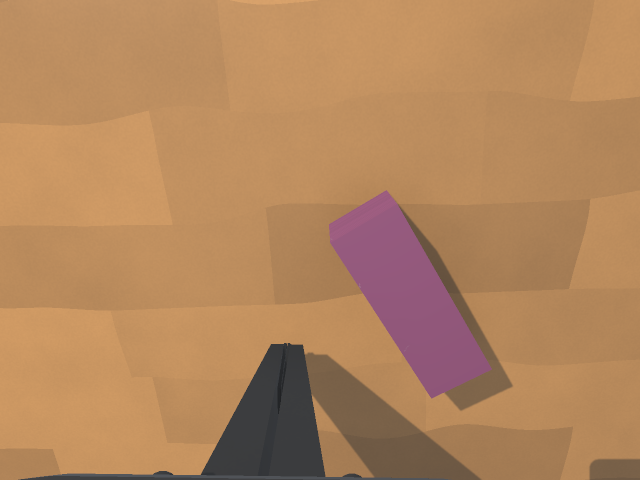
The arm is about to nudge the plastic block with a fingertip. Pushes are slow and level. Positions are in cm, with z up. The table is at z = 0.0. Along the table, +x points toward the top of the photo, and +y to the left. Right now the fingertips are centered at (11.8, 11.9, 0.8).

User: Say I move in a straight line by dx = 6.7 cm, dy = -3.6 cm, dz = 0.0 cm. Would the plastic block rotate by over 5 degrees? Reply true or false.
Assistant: true

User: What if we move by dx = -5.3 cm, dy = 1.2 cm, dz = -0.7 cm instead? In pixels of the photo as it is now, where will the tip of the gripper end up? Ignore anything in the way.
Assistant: (263, 452)

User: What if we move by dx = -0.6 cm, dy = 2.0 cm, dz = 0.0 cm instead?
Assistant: (233, 368)

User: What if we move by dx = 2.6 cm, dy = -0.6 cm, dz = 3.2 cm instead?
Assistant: (300, 342)

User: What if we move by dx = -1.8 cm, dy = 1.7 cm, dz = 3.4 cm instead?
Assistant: (221, 475)
